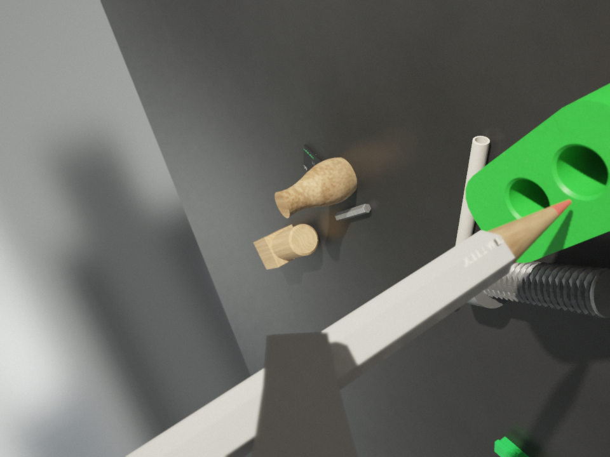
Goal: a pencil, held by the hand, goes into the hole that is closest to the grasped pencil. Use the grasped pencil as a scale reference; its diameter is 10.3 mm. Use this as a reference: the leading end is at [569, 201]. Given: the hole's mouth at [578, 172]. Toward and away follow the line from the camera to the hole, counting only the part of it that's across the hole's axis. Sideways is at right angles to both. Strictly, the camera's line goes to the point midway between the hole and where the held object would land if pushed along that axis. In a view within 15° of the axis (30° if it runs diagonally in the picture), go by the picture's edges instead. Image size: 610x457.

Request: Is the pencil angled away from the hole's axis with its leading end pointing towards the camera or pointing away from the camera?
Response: towards

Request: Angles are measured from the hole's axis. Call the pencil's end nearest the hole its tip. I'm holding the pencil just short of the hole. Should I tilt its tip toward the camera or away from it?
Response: Away from the camera.

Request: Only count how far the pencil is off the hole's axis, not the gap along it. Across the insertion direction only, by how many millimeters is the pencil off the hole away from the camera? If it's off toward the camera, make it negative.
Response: +4.2 mm

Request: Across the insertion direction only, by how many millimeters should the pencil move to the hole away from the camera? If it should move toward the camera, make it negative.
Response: -4.2 mm

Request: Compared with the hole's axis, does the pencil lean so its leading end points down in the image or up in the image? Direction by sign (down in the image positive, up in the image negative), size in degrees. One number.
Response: -1.3

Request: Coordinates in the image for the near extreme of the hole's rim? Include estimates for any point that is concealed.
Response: [599, 159]

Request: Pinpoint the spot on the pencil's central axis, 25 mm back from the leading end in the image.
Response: [488, 255]

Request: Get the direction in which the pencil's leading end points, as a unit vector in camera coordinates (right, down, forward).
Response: [0.83, -0.46, 0.32]

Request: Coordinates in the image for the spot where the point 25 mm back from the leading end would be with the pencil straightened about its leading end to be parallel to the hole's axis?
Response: [490, 251]

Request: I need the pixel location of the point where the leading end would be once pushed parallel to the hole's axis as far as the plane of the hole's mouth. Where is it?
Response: [577, 196]
